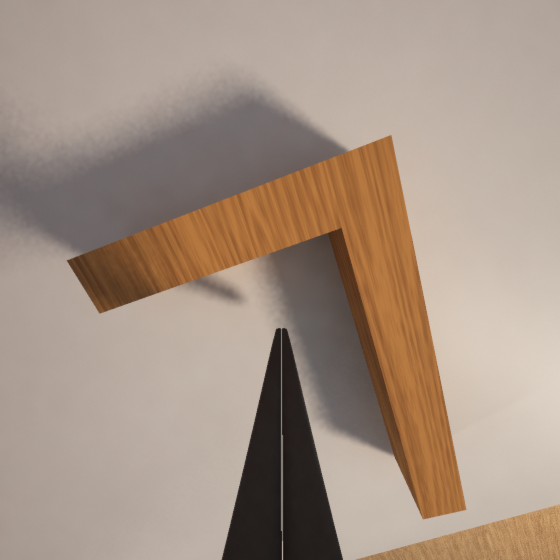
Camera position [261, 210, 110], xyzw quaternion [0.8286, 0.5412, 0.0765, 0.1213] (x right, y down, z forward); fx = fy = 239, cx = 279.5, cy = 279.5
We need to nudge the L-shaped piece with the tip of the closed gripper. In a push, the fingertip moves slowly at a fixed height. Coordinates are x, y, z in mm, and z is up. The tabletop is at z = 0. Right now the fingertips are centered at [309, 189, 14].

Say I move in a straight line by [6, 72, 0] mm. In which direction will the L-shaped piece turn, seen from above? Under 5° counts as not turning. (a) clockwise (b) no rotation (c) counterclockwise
b

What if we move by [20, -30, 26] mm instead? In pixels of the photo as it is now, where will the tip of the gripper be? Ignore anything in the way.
[230, 437]

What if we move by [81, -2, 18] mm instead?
[347, 498]

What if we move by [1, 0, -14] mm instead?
[282, 320]

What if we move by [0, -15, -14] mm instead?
[253, 330]
